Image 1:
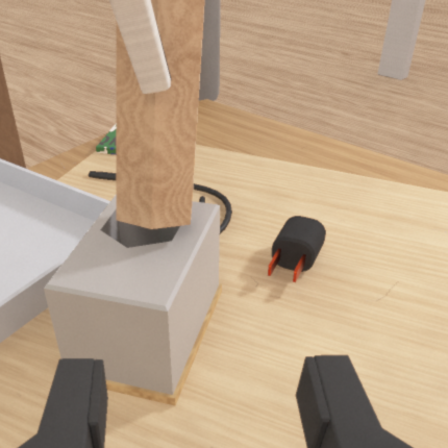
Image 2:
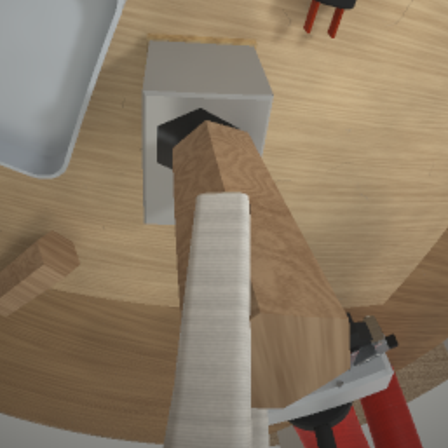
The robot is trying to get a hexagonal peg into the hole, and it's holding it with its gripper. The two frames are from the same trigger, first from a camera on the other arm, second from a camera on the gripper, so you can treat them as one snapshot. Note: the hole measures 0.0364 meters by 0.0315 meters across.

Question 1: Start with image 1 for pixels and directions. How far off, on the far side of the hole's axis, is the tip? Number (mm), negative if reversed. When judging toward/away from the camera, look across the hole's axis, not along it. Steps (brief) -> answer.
Image 1: tip at [155, 216], hole at [143, 223]
Image 2: tip at [214, 160], hole at [197, 146]
Let g be the gap along the axis, d the offset away from image 1's camera, and s the offset to the right in image 1
s ≈ 5.2 mm
In image 1 it looks 2.6 mm out along the axis: 0.84 g + 0.54 d - 0.01 s = 2.6
In image 2 it looks 5.9 mm out along the axis: 0.62 g - 0.76 d - 0.2 s = 5.9
Solving: g = 5.9 mm, d = -4.3 mm
=> -4.3
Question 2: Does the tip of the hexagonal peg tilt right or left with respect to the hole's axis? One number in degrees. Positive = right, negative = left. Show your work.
Tip at [155, 216]
50 mm back along its center line: [159, 84]
If it were straight, that would be at [146, 92]
The difference has a component of 14.4 px right
At about 2.79 px/mm, that's 14.4 / 2.79 = 5.2 mm
Its back end leans asin(5.2 / 50) = 6° that way, so its tip points left
=> -6
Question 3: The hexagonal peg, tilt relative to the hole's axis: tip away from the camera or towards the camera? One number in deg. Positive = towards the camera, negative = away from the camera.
15
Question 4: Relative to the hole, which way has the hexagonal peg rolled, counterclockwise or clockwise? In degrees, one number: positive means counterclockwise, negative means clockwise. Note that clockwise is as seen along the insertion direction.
15
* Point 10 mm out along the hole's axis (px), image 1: [141, 202]
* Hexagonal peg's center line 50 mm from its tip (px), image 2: [234, 233]
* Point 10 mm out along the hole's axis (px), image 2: [198, 162]
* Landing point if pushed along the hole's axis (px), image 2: [213, 150]
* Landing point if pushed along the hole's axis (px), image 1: [156, 228]
